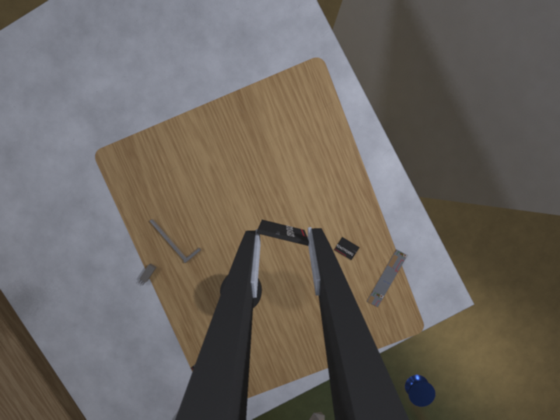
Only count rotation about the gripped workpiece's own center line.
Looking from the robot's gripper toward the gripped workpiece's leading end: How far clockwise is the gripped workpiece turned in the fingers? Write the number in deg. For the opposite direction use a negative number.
16
